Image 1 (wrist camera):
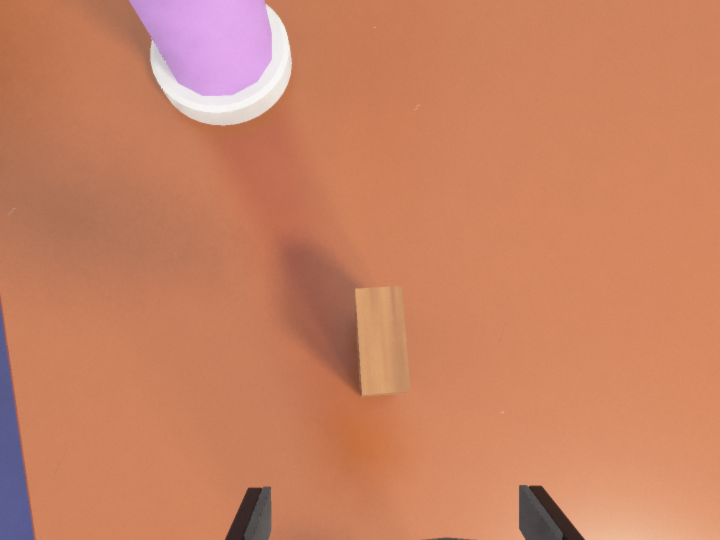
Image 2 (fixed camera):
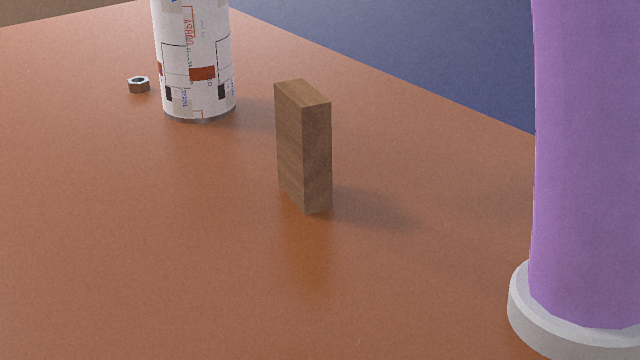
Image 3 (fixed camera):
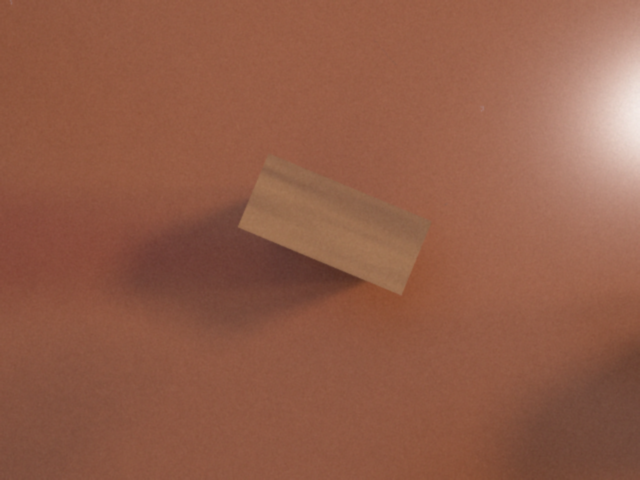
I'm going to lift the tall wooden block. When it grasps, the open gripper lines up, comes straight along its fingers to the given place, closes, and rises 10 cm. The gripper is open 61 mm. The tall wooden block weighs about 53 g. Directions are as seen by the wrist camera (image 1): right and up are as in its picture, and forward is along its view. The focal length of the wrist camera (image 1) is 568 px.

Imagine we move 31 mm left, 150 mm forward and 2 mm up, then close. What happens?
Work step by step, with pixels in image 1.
Open fingertips: [257, 381] and [376, 380]
Their height above the table: 49 mm
Way in: a finger hits the tall wooden block at [380, 393].
Answer: A finger hits the tall wooden block on the way in.

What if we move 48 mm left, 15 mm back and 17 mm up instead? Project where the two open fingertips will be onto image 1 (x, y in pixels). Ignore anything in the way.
[41, 460] and [318, 459]
